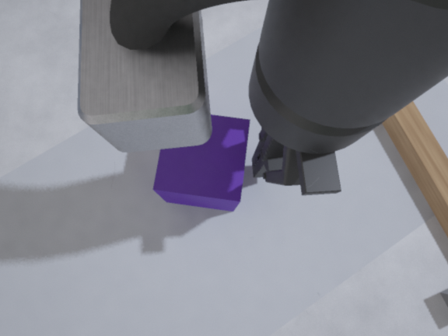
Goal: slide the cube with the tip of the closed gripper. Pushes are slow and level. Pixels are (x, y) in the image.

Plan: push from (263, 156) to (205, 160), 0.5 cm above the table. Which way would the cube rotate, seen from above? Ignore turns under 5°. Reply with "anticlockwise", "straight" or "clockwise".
anticlockwise
